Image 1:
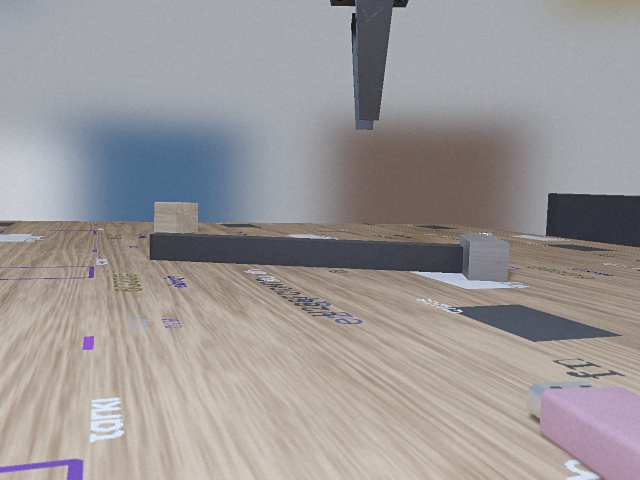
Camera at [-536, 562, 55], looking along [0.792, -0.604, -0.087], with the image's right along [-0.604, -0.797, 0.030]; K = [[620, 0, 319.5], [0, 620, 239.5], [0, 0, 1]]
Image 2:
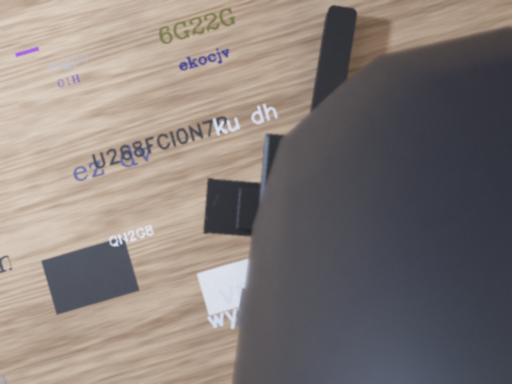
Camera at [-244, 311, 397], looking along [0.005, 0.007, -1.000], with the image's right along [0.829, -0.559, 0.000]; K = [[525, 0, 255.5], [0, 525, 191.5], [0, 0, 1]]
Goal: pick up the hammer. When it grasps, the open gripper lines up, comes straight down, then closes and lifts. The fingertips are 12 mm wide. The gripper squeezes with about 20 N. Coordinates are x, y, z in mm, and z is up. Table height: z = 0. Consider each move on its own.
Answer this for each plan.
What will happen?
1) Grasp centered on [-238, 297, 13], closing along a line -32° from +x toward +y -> A finger hits the hammer on the way in.
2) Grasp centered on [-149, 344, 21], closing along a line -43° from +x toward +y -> The fingers miss it, and close on air.
